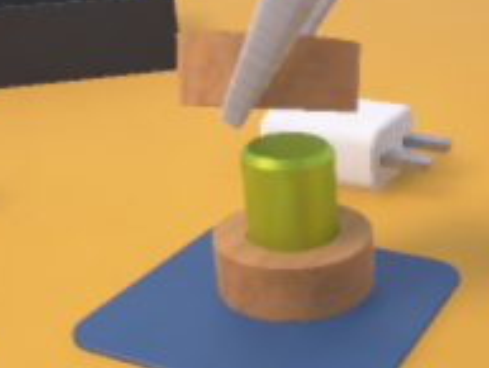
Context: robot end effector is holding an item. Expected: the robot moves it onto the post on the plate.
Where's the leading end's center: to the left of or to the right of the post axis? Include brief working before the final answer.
Leading end at (269, 108), post at (287, 145)
Gap along the axis ≈ 10.3 mm
Pushed straight on, it lands at (272, 147)
Its miss has a component of 14.7 px left
Scale that way ≈ 3.76 px/mm
Offset = 14.7 / 3.76 = 3.9 mm
Final answer: left

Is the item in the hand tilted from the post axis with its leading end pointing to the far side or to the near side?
near side

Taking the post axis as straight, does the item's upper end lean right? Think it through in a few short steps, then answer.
Leading end at (269, 108)
10 mm back along its center line: (270, 67)
If it were straight, that would be at (266, 68)
The difference has a component of 3.2 px right
At about 3.97 px/mm, that's 3.2 / 3.97 = 0.8 mm
Its upper end leans asin(0.8 / 10) = 5° that way, so its leading end points left
Final answer: yes
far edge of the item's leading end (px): (268, 108)
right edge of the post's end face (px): (327, 143)
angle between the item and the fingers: 35°
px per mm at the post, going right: 3.7
